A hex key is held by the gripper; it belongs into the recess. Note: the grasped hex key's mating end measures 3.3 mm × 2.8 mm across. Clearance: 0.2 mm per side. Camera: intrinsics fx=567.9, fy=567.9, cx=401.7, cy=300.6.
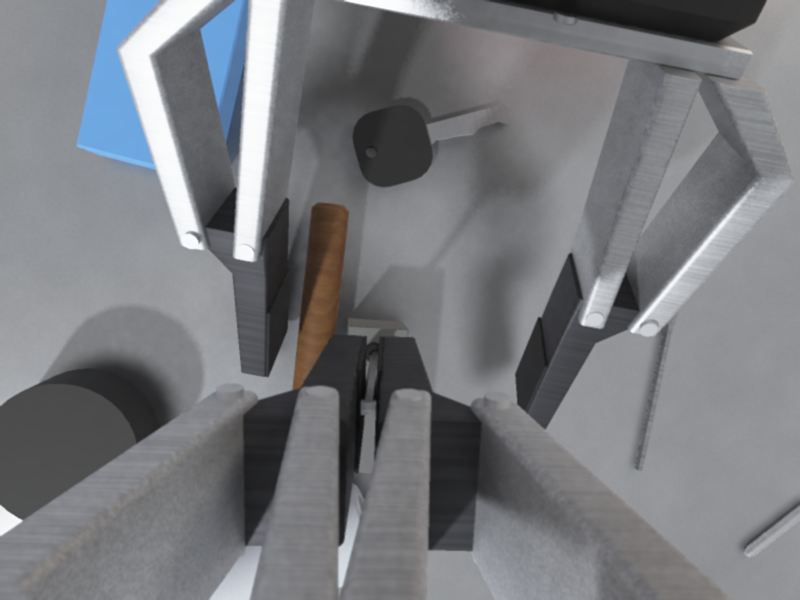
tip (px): (375, 355)
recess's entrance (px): (374, 354)
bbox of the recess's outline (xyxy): [369, 349, 380, 359]
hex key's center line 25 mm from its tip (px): (373, 372)
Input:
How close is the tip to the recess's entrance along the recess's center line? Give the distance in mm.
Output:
Hard to tell when looking along the axis: roughly 0 to 14 mm. A side view would settle it.
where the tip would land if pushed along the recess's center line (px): (374, 354)
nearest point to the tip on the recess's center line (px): (375, 355)
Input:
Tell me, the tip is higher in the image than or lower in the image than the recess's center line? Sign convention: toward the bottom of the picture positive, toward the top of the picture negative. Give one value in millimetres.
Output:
0
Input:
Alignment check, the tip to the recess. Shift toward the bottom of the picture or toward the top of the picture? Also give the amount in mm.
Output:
0 mm
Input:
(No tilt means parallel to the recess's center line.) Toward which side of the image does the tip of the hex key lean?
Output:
Right
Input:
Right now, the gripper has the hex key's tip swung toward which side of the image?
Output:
Right
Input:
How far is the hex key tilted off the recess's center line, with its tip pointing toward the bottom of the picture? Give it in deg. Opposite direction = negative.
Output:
0
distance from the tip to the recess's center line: 0 mm
